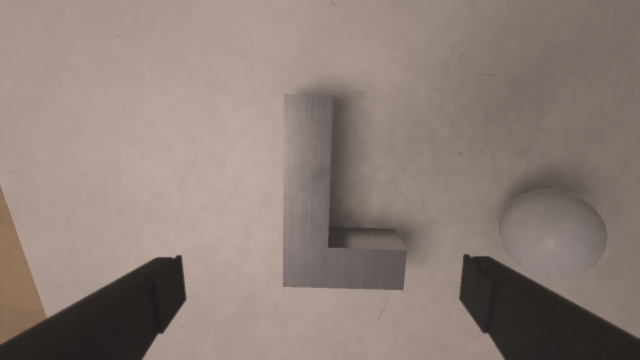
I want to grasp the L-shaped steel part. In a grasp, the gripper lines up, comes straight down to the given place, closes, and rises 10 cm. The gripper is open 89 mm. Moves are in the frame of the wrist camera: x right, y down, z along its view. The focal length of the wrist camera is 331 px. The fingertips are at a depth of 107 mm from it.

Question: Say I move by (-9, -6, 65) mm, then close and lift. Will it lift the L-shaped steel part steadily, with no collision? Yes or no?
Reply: No

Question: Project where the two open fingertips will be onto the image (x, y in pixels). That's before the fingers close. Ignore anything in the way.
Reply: (218, 229) and (389, 228)

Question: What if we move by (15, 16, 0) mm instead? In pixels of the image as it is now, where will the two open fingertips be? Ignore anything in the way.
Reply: (231, 327) and (507, 326)

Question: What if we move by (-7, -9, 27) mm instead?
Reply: (195, 234) and (416, 234)

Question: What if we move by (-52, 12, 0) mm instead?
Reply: (24, 313) and (300, 313)

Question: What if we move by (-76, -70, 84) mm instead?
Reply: (112, 112) and (266, 111)
